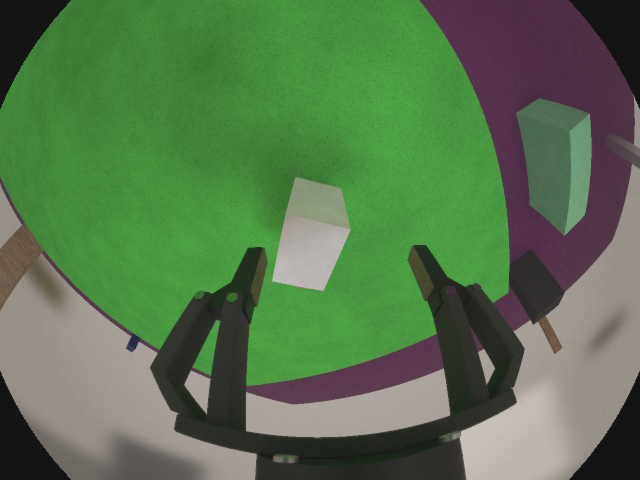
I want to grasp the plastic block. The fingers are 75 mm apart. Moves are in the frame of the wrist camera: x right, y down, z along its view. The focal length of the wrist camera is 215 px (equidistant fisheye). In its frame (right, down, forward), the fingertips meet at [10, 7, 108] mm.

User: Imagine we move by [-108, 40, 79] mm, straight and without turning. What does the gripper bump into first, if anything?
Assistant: The plastic block

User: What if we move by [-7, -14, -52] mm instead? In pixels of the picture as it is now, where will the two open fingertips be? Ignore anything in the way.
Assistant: [202, 216] and [455, 214]

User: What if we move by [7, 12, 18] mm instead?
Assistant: [285, 272] and [407, 269]

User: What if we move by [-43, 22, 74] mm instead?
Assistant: [241, 273] and [325, 273]

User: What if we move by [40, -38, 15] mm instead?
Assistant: [342, 188] and [451, 193]

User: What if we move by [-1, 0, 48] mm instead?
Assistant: [280, 250] and [382, 248]

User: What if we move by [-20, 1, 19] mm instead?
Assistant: [242, 253] and [365, 252]

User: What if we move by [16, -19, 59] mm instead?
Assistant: [305, 225] and [397, 225]

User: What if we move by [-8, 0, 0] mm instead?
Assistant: [252, 254] and [396, 252]
